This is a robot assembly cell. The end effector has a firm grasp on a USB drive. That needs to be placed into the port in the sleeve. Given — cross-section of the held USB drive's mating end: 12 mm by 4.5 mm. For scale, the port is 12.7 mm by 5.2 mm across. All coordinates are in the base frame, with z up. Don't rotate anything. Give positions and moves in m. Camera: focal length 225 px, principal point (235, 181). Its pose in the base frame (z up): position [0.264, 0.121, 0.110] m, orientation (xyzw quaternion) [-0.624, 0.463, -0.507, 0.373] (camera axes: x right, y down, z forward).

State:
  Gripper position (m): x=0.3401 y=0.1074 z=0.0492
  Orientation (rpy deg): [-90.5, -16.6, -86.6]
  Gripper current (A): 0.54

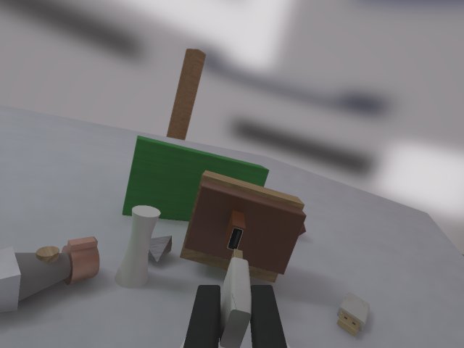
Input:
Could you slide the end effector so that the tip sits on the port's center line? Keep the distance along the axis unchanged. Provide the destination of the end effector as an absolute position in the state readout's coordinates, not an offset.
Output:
x=0.3400 y=0.1090 z=0.0544
